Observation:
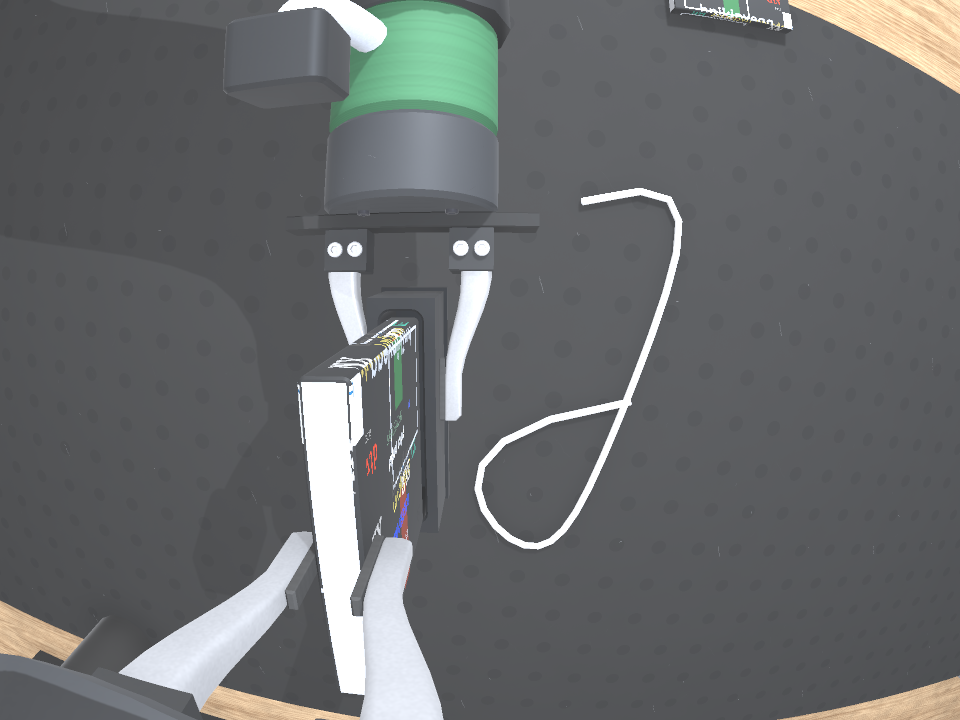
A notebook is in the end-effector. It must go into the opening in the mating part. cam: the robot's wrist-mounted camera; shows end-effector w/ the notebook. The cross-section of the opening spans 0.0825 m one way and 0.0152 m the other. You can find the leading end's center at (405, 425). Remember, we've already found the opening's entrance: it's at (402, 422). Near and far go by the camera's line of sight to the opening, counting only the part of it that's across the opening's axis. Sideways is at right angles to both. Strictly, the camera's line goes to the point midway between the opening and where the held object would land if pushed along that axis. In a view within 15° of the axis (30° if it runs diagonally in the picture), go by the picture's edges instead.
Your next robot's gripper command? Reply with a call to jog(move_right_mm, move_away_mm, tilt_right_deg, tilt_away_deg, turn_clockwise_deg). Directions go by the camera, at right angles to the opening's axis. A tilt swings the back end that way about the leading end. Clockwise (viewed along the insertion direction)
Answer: jog(-1.3, 1.5, 0, 0, 0)
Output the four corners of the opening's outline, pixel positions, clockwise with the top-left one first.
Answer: (379, 311), (421, 311), (426, 522), (388, 520)
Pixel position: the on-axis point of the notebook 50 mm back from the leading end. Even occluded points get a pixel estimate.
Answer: (378, 480)
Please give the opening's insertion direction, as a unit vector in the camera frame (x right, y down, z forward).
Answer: [0.02, -0.19, 0.98]
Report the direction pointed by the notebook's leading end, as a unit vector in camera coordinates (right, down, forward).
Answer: [0.02, -0.19, 0.98]
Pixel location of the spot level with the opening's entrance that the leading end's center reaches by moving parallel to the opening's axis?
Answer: (407, 421)
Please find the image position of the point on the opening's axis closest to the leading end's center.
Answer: (400, 426)
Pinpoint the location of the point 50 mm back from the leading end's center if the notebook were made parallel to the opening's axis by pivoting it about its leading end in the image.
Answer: (378, 480)
